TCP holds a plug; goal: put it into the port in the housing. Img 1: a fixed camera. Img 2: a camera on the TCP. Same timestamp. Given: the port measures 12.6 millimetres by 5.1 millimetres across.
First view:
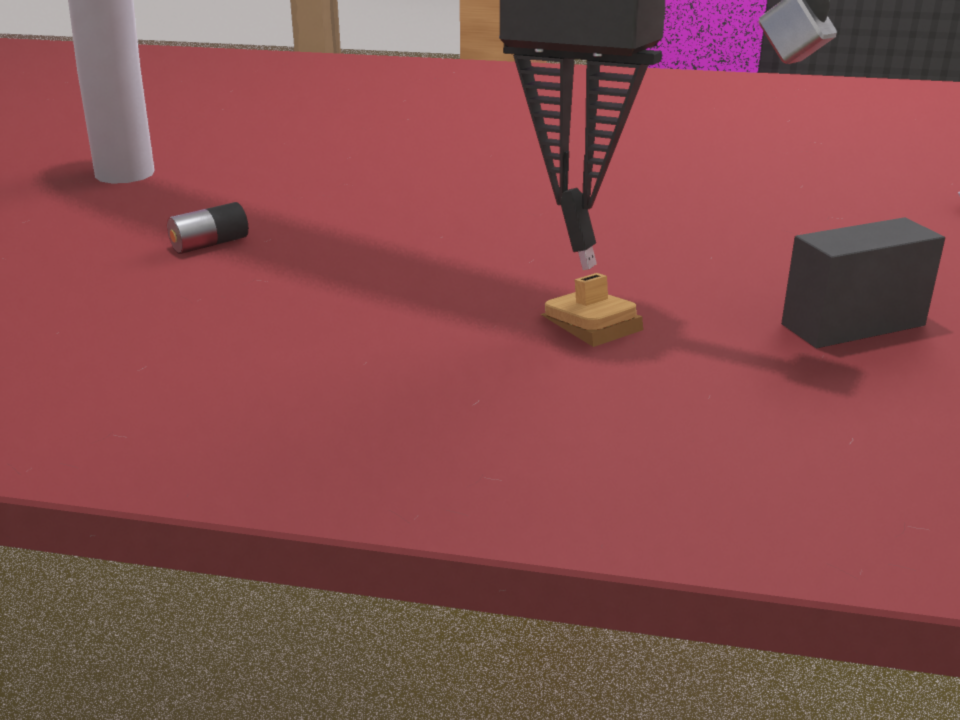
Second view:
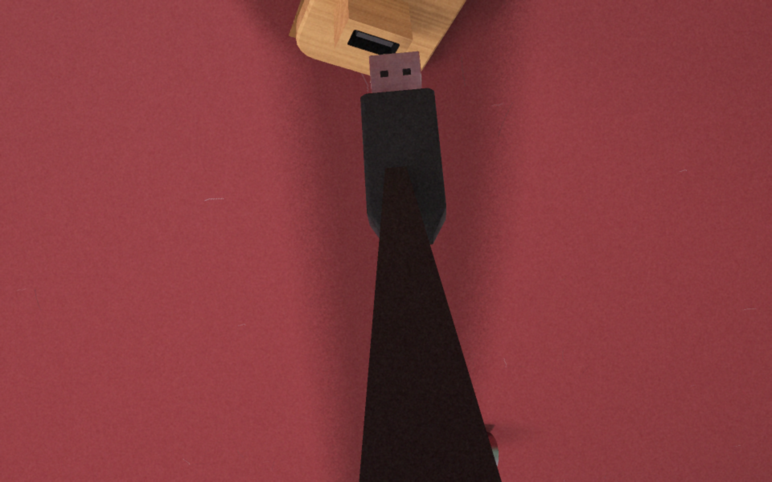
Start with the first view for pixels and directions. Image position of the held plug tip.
[589, 267]
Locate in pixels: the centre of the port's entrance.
[590, 277]
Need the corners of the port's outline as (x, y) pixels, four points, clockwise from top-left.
[579, 279], [596, 274], [601, 276], [585, 280]
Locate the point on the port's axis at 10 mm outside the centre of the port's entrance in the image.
[589, 261]
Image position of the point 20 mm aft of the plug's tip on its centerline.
[581, 235]
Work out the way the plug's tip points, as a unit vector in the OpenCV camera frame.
[0.27, 0.93, 0.24]
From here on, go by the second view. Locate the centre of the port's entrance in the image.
[373, 44]
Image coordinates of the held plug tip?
[394, 58]
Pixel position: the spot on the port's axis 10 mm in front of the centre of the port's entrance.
[375, 72]
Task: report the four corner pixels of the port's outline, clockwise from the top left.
[354, 29], [400, 44], [392, 58], [346, 44]
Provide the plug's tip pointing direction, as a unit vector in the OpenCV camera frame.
[-0.06, -0.93, 0.36]
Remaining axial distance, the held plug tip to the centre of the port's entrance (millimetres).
8 mm
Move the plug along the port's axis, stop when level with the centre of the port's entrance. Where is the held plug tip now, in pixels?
[392, 36]
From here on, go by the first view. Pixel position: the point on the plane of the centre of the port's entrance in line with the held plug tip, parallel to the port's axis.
[590, 280]
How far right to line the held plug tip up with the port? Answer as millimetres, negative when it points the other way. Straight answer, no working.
0
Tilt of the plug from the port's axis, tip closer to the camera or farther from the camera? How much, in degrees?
6° closer
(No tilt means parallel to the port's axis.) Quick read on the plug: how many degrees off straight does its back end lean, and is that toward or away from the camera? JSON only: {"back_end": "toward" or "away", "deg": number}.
{"back_end": "away", "deg": 6}
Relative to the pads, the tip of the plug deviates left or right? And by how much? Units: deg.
19° right
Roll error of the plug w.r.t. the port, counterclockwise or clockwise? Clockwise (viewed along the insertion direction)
Counterclockwise
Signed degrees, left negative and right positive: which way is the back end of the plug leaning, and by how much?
-11°
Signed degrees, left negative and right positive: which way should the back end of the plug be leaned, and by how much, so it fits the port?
+11°
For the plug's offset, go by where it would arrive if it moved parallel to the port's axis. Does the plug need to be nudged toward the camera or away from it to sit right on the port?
Away from it
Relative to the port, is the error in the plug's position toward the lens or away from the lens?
Toward the lens
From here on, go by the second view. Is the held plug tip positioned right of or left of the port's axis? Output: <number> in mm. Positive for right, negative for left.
5
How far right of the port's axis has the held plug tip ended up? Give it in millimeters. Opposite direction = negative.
5
